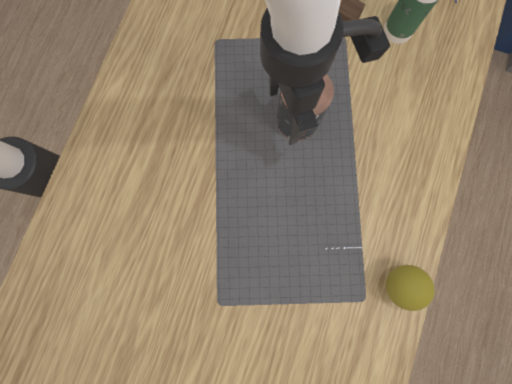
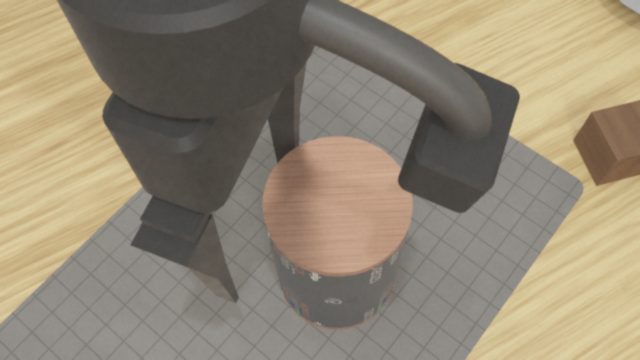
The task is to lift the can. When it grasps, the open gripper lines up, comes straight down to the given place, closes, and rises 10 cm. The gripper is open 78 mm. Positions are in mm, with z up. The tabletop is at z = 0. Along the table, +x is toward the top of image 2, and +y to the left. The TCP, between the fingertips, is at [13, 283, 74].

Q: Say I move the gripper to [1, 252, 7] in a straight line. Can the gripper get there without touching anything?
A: No.
